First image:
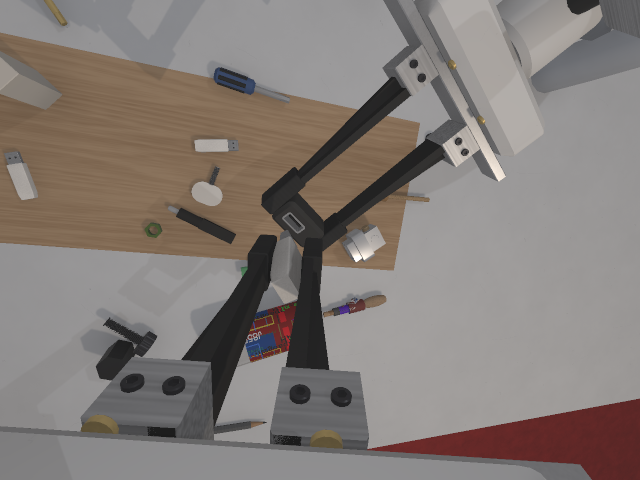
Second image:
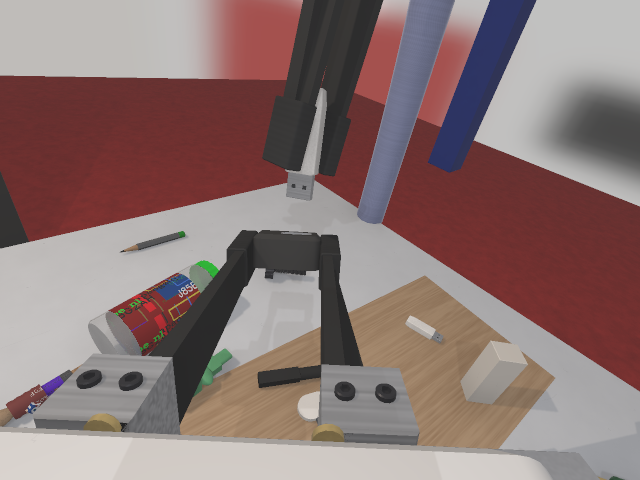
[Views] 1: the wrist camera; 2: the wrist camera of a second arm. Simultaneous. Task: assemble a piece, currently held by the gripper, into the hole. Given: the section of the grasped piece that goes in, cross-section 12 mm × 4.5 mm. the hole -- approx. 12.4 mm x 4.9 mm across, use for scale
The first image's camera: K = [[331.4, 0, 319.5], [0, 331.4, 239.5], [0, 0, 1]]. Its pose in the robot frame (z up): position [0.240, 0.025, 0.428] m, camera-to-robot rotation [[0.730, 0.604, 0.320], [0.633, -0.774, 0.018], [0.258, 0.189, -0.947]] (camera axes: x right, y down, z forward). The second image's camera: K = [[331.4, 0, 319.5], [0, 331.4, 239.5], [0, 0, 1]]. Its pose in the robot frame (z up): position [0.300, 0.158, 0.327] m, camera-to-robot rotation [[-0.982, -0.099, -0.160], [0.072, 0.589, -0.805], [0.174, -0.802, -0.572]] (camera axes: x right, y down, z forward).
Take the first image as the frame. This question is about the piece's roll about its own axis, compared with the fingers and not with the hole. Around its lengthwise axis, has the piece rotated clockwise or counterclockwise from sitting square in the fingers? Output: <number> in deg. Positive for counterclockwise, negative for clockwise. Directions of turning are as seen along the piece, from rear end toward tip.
+29
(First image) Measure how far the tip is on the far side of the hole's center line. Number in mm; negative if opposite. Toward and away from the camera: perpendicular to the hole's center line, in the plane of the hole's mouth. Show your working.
The first image: tip at (289, 239), hole at (293, 223)
The second image: tip at (299, 198), hole at (296, 233)
Let g be the gap along the axis, d the offset away from the first image's camera, and s the offset to the right in the first image
s ≈ -1.3 mm
In the first image it looks 9.6 mm out along the axis: 0.53 g + 0.85 d + 0.01 s = 9.6
In the second image it looks 17.0 mm out along the axis: 0.99 g + 0.11 d - 0.08 s = 17.0
Solving: g = 17.0 mm, d = 0.7 mm
=> +0.7
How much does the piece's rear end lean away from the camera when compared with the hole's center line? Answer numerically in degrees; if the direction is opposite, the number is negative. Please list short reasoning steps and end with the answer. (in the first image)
If it were straight, the piece would be seen about 35° from end-on
It's seen about 26° from end-on
Its rear end leans 35 - 26 = 9° towards the camera, so its tip points away from the camera
=> -9
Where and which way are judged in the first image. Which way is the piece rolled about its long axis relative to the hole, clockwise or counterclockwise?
Clockwise
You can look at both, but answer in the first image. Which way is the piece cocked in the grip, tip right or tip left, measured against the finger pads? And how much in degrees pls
Left, 5°
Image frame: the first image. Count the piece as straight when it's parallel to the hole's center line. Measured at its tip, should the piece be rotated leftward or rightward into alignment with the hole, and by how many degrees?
Rightward, 3°
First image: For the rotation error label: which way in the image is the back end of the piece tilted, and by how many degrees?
Right, 3°
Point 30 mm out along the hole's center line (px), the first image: (289, 253)
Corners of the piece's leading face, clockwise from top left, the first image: (280, 232), (287, 229), (297, 246), (290, 250)
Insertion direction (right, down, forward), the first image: [0.01, -0.56, 0.83]
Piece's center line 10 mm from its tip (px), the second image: (301, 177)
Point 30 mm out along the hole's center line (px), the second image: (299, 170)
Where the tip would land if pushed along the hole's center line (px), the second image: (297, 233)
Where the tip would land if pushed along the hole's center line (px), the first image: (291, 223)
